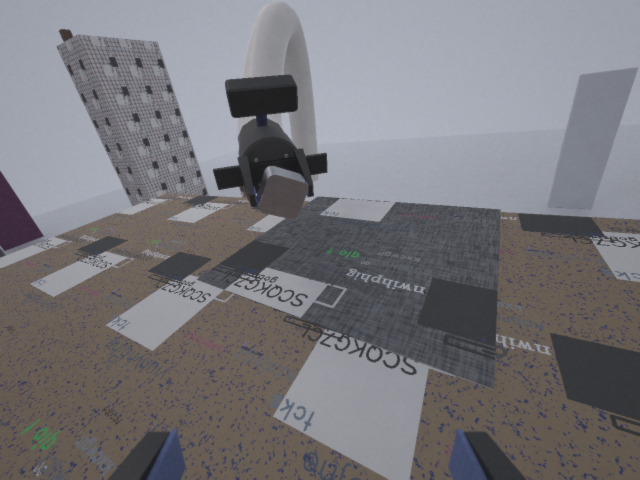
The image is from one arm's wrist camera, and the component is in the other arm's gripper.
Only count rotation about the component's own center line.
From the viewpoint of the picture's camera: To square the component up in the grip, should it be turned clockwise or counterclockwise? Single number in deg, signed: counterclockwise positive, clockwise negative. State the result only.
26

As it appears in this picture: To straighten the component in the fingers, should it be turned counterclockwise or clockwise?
counterclockwise
